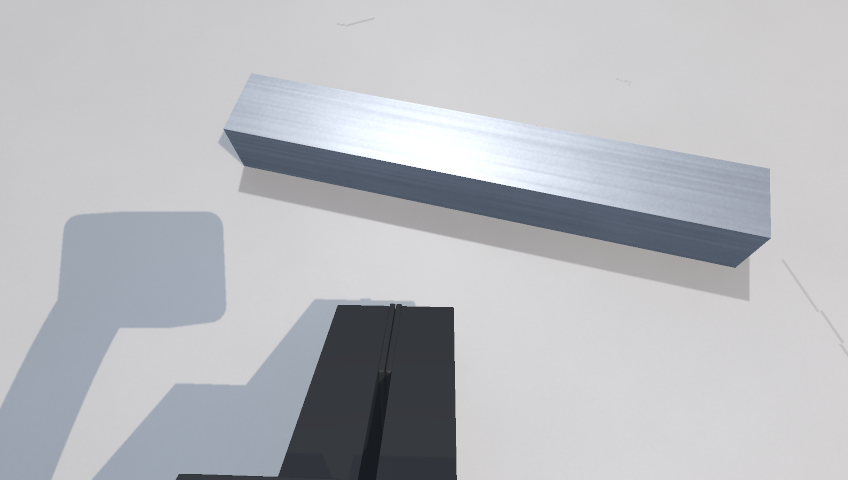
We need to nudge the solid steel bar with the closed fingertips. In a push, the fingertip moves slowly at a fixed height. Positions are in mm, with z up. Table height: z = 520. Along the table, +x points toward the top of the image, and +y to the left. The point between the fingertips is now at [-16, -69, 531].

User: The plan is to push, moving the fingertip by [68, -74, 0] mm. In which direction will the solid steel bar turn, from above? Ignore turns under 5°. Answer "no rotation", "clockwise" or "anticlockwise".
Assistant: anticlockwise
